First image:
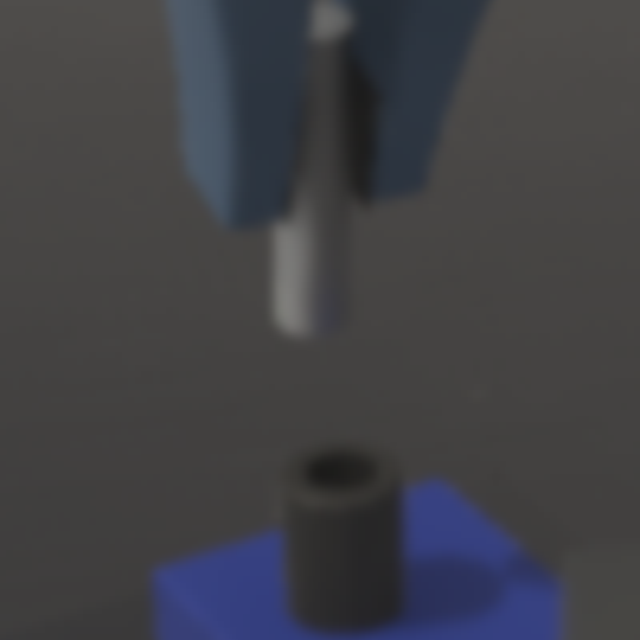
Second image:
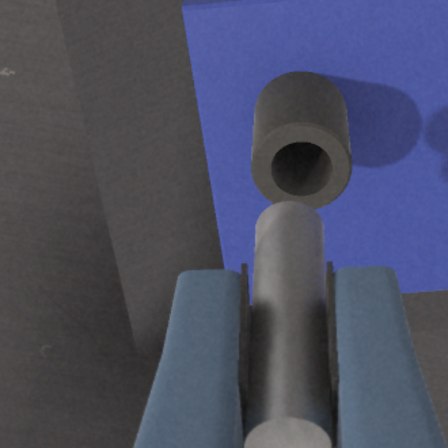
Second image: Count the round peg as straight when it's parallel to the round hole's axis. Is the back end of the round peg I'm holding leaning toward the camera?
No.

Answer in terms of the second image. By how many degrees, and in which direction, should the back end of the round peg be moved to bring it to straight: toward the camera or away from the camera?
4.3°, toward the camera

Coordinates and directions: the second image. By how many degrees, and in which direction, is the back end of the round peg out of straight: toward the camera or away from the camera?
4.3°, away from the camera

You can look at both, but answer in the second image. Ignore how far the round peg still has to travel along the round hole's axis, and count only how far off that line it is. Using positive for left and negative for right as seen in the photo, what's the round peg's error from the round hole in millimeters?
+2 mm

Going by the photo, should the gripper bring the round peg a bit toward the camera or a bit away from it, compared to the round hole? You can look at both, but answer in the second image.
A bit away from the camera, 2 mm.

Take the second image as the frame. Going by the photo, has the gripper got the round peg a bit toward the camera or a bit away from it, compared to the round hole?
A bit toward the camera, 2 mm.
